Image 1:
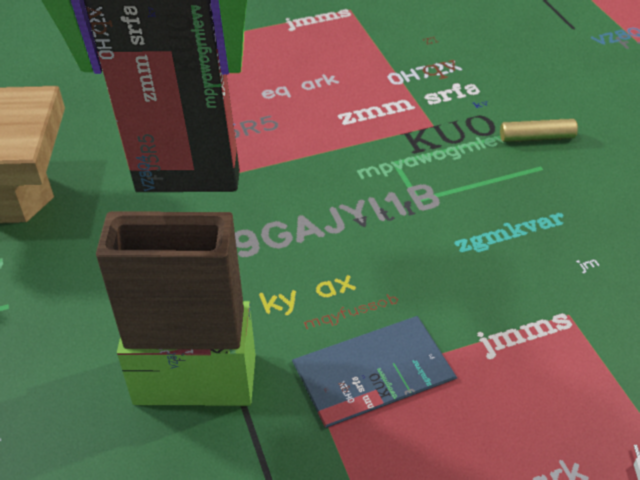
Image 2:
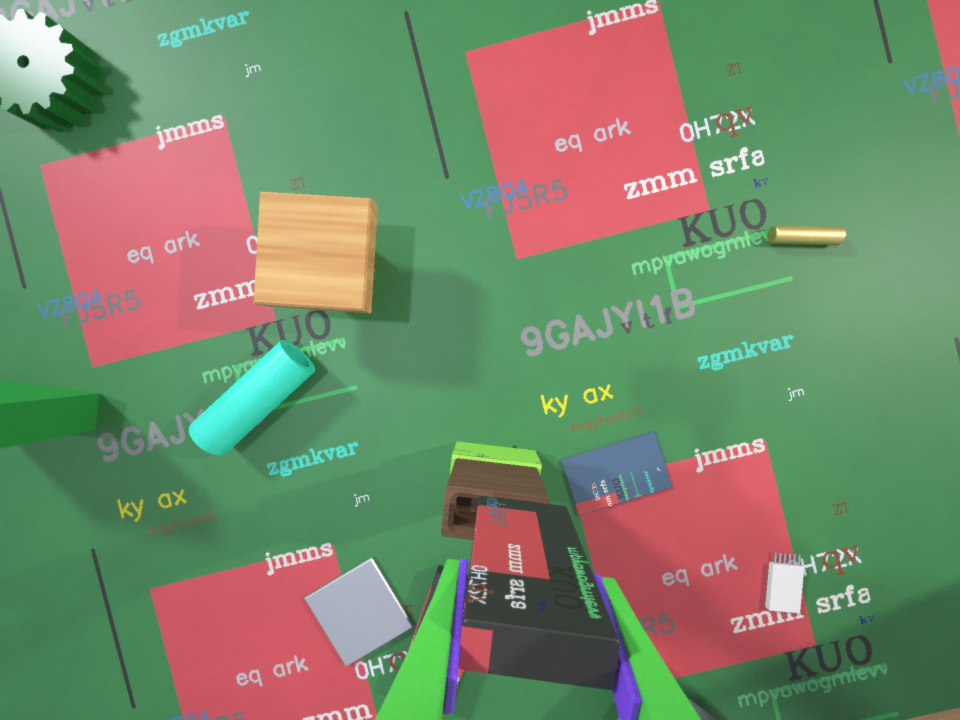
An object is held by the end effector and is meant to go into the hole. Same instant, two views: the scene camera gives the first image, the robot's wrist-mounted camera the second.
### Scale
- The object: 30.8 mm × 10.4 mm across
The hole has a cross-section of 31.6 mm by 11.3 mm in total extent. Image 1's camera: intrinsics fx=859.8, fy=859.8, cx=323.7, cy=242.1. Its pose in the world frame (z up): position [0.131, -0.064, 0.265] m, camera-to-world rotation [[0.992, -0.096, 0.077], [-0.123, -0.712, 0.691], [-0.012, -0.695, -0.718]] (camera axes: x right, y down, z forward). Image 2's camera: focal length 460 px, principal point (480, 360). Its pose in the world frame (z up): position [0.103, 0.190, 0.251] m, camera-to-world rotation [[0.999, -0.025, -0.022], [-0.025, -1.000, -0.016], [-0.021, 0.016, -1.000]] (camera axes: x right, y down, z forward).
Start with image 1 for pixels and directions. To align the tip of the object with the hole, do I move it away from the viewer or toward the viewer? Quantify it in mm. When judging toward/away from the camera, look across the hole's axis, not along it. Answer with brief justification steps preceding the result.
Image 1: leading end at (188, 180), hole at (165, 232)
Image 2: leading end at (521, 515), hole at (495, 517)
Let g be the gap along the axis, d the offset away from image 1's camera, and s the offset to the right in image 1
s ≈ 9.5 mm
In image 1 it looks 14.1 mm out along the axis: 0.72 g + 0.7 d - 0.02 s = 14.1
In image 2 it looks -0.5 mm out along the axis: 0.34 g - 0.93 d - 0.1 s = -0.5
Solving: g = 15.0 mm, d = 5.0 mm
Answer: Toward, 5.0 mm
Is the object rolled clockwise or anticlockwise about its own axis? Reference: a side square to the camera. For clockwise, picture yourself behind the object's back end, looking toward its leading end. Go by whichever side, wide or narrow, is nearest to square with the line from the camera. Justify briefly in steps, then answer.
Across its leading end, its midline runs from (137, 181) to (238, 180)
Square to the camera, that would run from (136, 190) to (238, 171)
So it's rolled about 15° clockwise
Answer: Clockwise
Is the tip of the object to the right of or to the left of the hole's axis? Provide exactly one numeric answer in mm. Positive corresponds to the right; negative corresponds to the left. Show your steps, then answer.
Leading end at (188, 180), hole at (165, 232)
Gap along the axis ≈ 15.1 mm
Pushed straight in, it lands at (194, 216)
Its miss has a component of 31.1 px to the right
Scale that way ≈ 3.26 px/mm
Offset = 31.1 / 3.26 = 9.5 mm
Answer: +9.5
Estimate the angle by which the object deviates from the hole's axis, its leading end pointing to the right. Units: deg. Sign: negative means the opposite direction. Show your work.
Leading end at (188, 180)
50 mm back along its center line: (159, 40)
If it were straight, that would be at (163, 36)
The difference has a component of 4.9 px to the left
At about 3.91 px/mm, that's 4.9 / 3.91 = 1.3 mm
Its back end leans asin(1.3 / 50) = 1° that way, so its leading end points to the right
Answer: +1
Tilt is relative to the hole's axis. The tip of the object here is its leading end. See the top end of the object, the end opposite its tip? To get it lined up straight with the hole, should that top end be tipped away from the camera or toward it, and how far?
Away from the camera, 2 degrees.
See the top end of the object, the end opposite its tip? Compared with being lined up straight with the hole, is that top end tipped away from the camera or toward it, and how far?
Toward the camera, 2 degrees.
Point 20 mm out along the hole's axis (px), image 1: (155, 184)
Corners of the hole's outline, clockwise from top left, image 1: (117, 220), (218, 220), (214, 246), (111, 246)
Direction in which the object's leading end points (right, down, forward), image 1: [0.03, 0.67, 0.75]
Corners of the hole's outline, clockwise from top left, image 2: (455, 497), (538, 507), (535, 536), (452, 527)
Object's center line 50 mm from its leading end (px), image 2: (531, 597)
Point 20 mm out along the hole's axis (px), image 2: (496, 538)
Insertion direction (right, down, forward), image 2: [0.02, -0.02, 1.00]
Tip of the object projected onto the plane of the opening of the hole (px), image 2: (518, 501)
